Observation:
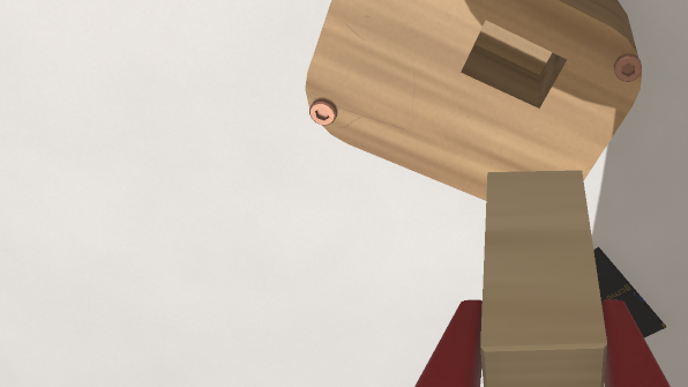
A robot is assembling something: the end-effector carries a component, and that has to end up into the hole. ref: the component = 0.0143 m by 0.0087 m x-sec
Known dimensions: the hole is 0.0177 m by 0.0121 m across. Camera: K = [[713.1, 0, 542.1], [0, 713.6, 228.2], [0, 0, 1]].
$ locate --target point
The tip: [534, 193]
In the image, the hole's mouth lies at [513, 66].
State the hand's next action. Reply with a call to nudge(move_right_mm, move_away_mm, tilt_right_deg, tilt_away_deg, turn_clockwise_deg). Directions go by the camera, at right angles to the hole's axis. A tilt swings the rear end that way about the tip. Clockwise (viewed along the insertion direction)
nudge(-4.7, -2.3, -2, -1, 27)

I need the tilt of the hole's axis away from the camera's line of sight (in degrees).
24.4

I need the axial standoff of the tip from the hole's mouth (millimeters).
40.9

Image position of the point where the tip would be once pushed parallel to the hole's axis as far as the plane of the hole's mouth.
[536, 78]
